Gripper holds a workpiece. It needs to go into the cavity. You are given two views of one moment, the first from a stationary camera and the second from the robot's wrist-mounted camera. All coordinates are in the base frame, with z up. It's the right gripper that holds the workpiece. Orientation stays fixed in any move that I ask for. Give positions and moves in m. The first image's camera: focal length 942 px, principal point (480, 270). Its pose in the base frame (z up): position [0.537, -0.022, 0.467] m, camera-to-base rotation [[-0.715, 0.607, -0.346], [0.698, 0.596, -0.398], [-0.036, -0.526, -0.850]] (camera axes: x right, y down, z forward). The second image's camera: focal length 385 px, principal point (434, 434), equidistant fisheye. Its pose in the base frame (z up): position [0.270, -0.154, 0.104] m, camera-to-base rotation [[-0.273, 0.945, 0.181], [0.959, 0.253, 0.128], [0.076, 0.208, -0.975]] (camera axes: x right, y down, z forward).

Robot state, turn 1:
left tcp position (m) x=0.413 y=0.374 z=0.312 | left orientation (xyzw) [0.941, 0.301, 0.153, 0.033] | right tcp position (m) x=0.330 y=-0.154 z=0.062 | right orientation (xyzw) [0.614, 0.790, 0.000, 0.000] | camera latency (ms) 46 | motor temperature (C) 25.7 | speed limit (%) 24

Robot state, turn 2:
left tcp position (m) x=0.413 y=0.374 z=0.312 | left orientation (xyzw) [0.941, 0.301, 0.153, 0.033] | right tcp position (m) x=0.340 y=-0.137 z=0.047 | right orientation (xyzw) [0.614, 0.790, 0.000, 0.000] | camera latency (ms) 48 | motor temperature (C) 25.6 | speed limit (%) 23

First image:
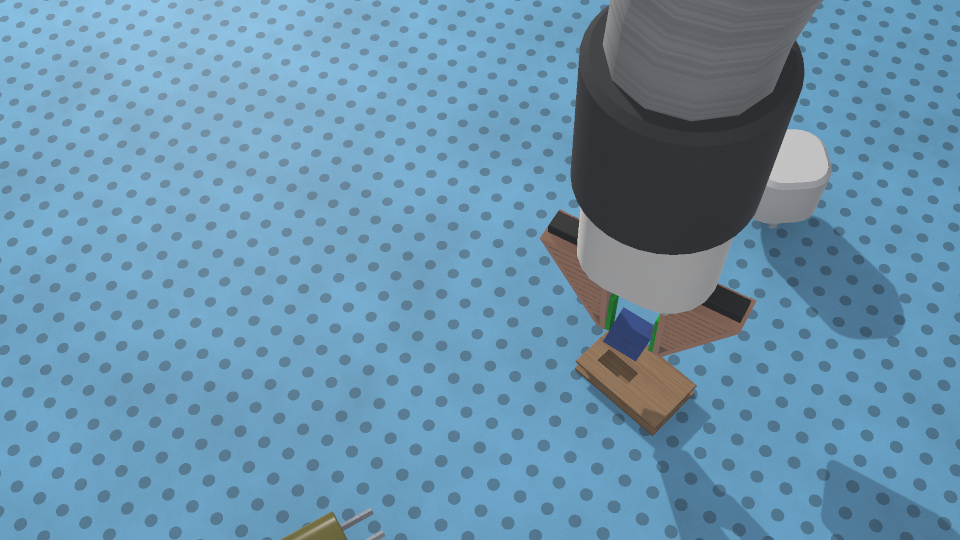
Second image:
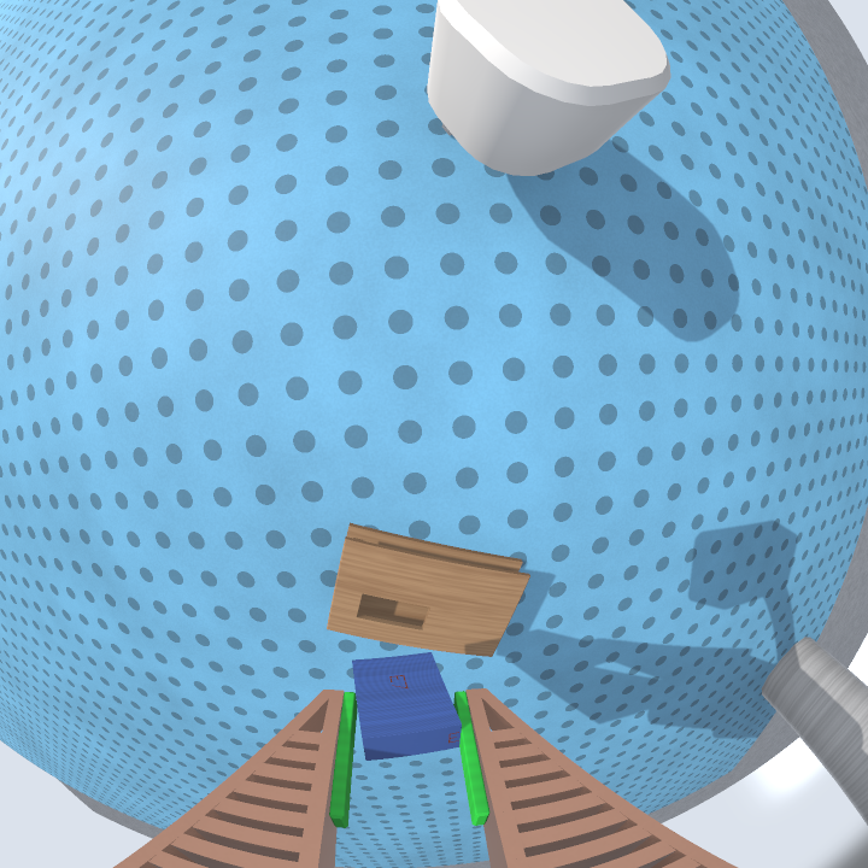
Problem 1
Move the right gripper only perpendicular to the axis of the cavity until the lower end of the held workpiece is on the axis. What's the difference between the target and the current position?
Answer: x=0.001 y=0.000 z=0.000
